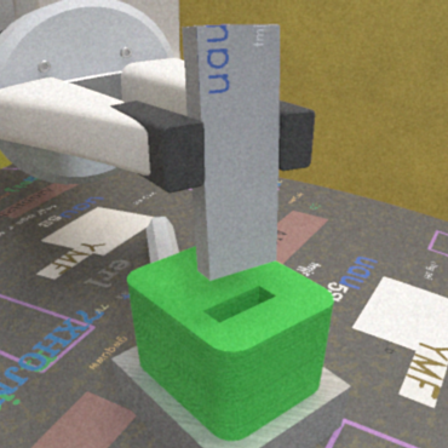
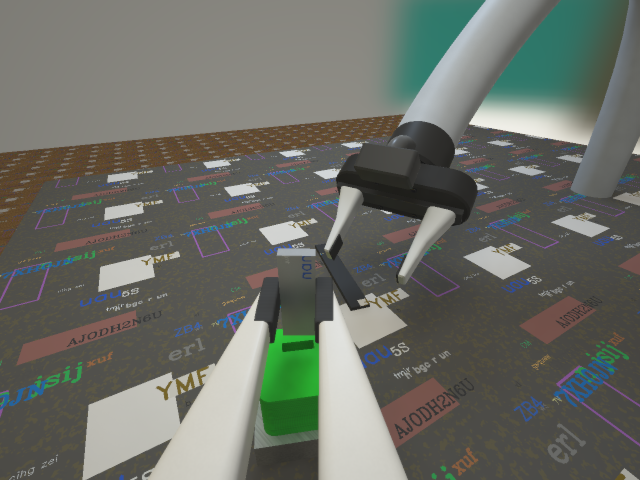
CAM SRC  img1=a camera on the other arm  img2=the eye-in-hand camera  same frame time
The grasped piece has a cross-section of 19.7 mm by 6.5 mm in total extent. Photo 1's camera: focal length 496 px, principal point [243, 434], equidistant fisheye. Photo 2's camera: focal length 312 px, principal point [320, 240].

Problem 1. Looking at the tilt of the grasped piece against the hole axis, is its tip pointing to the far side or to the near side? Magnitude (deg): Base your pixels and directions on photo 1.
near side, 2 degrees
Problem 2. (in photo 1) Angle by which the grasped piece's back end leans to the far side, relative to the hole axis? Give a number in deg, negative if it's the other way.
2
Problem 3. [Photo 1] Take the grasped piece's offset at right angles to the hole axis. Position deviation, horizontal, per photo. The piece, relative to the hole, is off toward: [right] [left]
Left
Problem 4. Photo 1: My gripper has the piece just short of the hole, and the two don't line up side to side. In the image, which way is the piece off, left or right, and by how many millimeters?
Left, 0.9 mm
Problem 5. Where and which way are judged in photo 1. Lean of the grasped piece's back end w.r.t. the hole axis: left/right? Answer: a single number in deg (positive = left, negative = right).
2
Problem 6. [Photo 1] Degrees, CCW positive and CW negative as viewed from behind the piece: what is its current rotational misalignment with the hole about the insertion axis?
-8°
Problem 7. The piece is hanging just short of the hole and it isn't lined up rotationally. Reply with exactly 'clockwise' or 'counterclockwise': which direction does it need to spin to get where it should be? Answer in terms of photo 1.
counterclockwise
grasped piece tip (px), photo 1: [237, 265]
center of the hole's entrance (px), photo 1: [240, 303]
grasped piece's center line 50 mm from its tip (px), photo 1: [232, 68]
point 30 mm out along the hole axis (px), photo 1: [242, 201]
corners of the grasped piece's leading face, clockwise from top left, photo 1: [197, 271], [262, 251], [276, 260], [210, 280]
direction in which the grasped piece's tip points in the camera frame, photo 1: [0.02, 0.69, 0.73]
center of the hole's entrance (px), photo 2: [298, 345]
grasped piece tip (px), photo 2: [299, 331]
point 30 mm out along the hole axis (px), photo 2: [296, 310]
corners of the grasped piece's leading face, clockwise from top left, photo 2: [284, 327], [315, 327], [315, 335], [283, 335]
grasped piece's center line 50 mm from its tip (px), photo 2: [297, 267]
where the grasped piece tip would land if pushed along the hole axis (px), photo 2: [300, 345]
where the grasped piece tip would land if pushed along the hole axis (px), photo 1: [237, 305]
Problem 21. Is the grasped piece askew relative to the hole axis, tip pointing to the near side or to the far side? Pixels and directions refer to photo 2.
far side
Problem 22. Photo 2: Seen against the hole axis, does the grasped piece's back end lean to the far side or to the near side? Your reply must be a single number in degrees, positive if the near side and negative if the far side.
3
